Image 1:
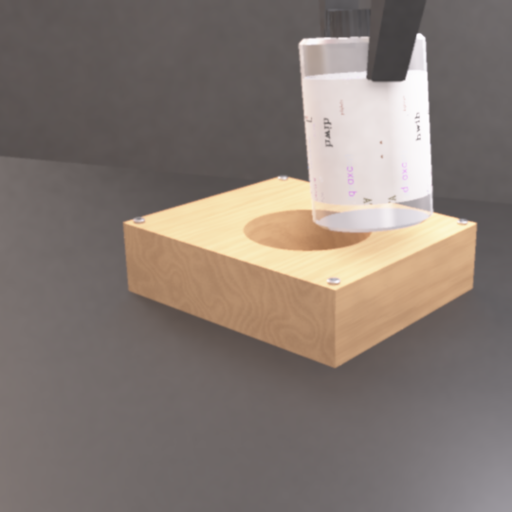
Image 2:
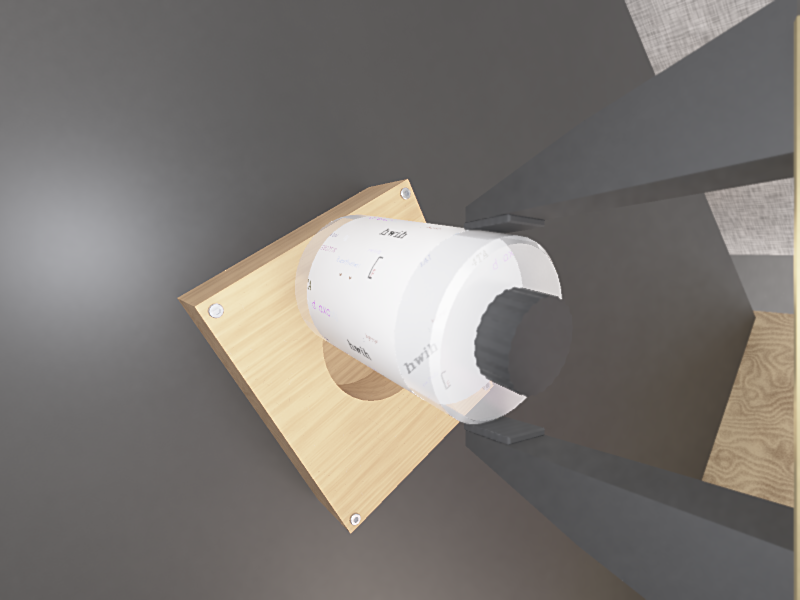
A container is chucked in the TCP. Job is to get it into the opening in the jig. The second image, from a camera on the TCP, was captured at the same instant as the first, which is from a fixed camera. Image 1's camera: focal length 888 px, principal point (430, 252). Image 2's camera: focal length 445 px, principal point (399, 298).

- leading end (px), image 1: (373, 219)
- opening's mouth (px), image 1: (308, 228)
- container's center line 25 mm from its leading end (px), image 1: (370, 168)
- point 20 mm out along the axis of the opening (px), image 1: (308, 191)
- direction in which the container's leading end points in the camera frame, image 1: [0.04, 0.97, 0.25]
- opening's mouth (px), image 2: (381, 337)
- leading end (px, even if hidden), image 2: (353, 280)
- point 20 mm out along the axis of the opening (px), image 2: (405, 344)
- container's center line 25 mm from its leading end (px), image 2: (386, 292)
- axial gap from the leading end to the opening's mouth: 12 mm
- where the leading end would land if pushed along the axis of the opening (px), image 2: (340, 279)
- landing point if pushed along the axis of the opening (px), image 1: (372, 242)
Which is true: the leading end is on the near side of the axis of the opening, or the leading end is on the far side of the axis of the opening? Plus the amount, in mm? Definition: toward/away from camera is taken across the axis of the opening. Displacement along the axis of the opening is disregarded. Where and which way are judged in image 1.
20 mm to the near side
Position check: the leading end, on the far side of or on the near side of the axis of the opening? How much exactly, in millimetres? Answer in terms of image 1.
20 mm to the near side
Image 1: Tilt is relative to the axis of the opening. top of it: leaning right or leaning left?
left
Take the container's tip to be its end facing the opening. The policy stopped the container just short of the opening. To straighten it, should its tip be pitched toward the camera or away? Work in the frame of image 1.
Its tip should be pitched away from the camera.
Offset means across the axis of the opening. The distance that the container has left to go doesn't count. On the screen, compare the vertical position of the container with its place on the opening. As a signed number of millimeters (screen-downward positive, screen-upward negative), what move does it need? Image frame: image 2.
+24 mm
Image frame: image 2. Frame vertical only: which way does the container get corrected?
Toward the bottom
